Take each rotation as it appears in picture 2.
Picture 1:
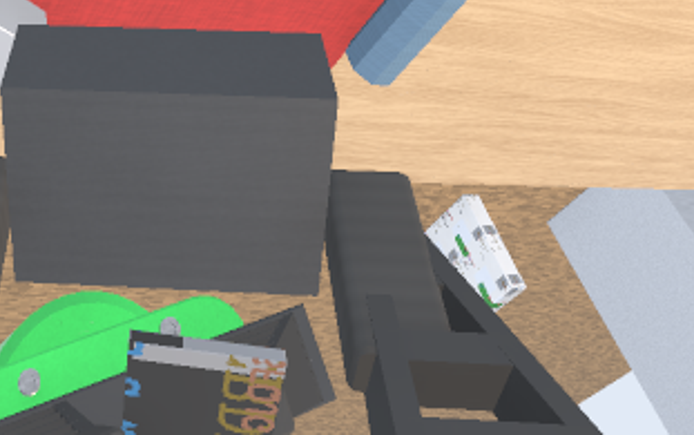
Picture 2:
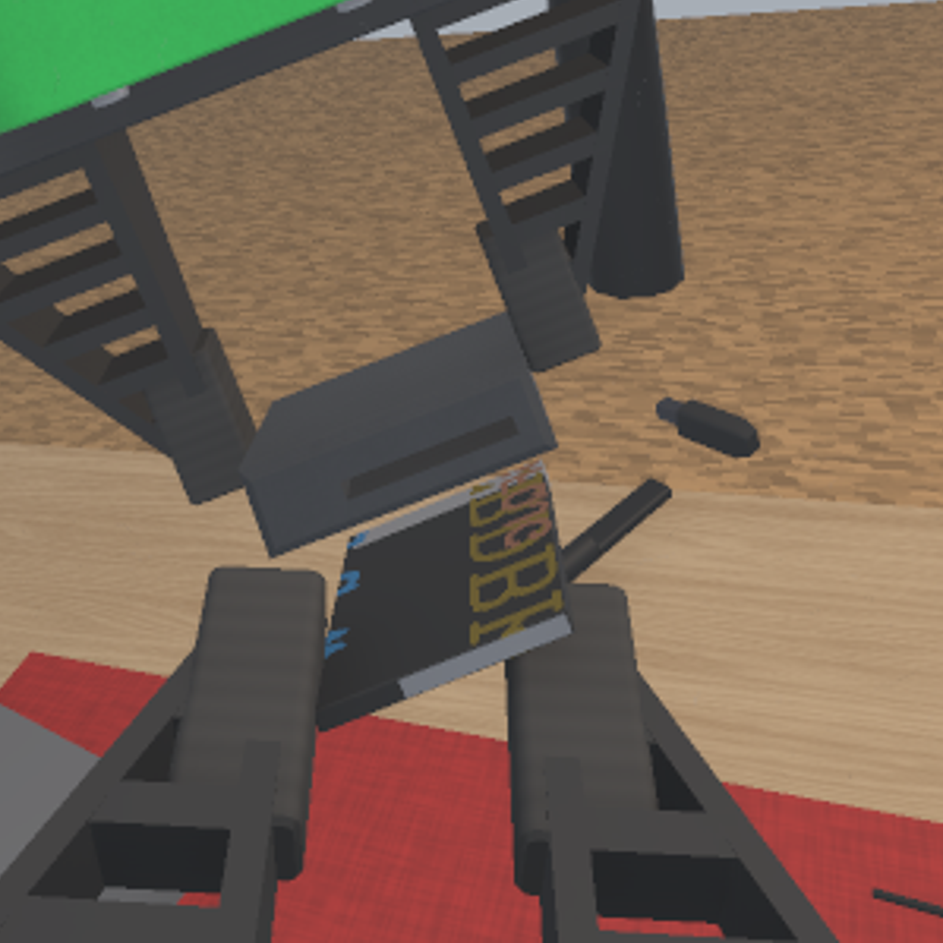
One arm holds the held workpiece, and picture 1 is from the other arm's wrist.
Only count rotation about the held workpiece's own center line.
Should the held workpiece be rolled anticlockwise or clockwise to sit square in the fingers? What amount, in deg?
clockwise, 25°
